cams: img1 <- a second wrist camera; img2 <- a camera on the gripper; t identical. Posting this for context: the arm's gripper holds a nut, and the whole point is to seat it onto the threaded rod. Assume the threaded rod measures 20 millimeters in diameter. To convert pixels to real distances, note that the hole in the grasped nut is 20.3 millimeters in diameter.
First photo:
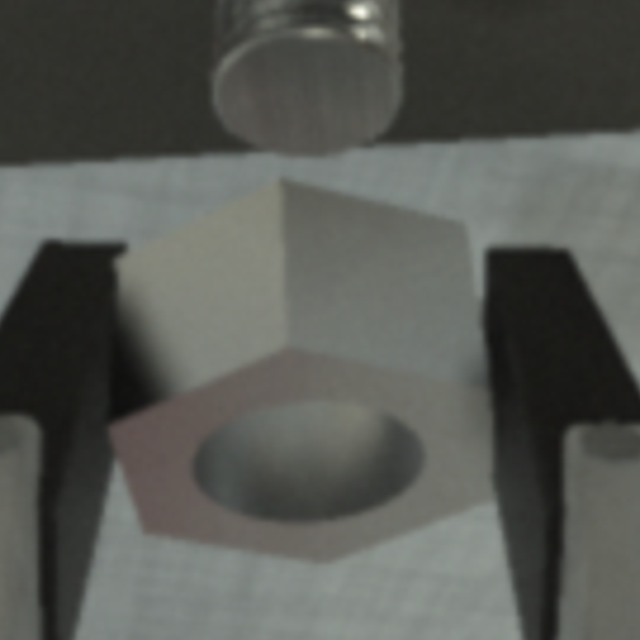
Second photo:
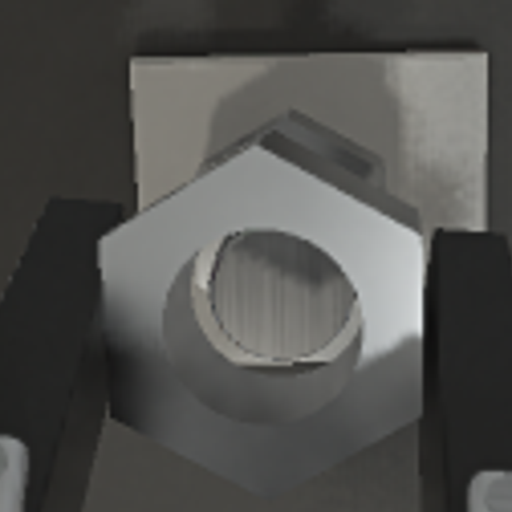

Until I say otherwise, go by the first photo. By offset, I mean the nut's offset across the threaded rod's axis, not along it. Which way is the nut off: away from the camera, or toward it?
away
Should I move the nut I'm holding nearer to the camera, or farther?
I should move it nearer.
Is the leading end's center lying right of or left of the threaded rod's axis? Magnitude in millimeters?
Left, 0.1 mm
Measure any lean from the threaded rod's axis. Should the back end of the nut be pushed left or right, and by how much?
Left, 3°
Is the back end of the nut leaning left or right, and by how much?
Right, 3°
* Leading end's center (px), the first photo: (300, 297)
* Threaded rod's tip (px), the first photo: (306, 98)
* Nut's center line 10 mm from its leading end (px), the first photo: (305, 392)
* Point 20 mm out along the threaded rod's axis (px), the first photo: (303, 258)
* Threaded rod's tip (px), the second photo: (281, 293)
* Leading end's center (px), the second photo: (279, 291)
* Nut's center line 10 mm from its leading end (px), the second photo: (270, 312)
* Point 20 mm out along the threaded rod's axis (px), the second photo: (274, 338)
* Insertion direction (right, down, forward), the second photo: [-0.03, -0.24, 0.97]
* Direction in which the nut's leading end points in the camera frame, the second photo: [0.03, -0.21, 0.98]
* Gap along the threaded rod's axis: 20.1 mm
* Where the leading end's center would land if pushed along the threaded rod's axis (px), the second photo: (285, 251)
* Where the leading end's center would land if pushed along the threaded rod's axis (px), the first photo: (304, 136)
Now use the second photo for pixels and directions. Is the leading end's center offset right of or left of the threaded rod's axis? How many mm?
Right, 0.6 mm
